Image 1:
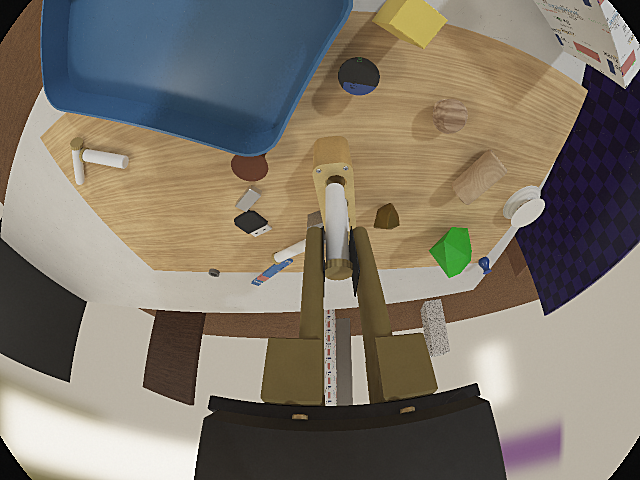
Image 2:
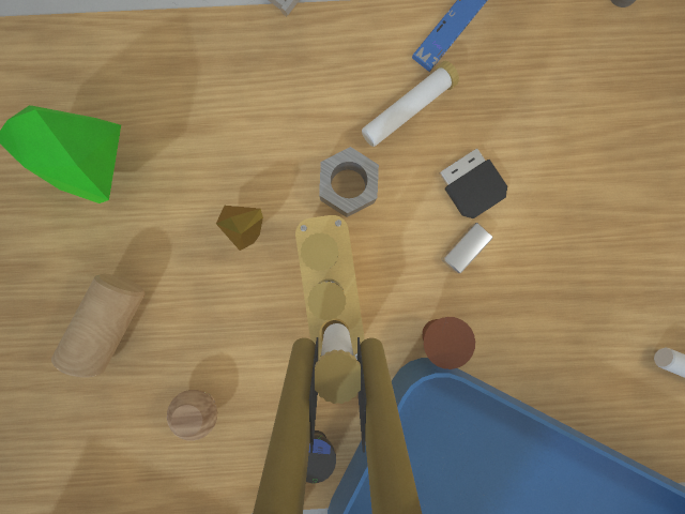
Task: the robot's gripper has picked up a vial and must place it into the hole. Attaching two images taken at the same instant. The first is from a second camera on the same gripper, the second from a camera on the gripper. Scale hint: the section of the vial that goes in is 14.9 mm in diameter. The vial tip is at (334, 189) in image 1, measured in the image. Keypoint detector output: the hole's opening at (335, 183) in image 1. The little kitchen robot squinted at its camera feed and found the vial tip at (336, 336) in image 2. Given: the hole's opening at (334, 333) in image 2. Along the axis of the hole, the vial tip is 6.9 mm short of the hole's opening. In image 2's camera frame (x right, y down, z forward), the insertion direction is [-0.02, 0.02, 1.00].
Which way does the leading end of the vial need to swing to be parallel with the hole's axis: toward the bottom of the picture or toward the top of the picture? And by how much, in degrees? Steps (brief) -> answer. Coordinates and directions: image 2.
Leading end at (336, 336)
50 mm back along its center line: (337, 360)
If it were straight, that would be at (336, 359)
The difference has a component of 1.0 px toward the bottom of the picture
At about 2.33 px/mm, that's 1.0 / 2.33 = 0.4 mm
Its rear end leans asin(0.4 / 50) = 0° that way
Answer: 0°

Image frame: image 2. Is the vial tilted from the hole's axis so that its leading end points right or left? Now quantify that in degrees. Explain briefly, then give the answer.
Leading end at (336, 336)
50 mm back along its center line: (337, 360)
If it were straight, that would be at (336, 359)
The difference has a component of 0.6 px right
At about 2.31 px/mm, that's 0.6 / 2.31 = 0.3 mm
Its rear end leans asin(0.3 / 50) = 0° that way
Answer: 0°
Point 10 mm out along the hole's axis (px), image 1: (336, 191)
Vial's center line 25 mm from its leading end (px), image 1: (335, 212)
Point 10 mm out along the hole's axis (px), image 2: (334, 337)
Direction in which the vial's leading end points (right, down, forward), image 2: [-0.02, 0.02, 1.00]
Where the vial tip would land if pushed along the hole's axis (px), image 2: (336, 333)
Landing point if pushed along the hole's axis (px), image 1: (334, 183)

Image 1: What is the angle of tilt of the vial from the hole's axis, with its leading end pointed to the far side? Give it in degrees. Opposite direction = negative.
+1
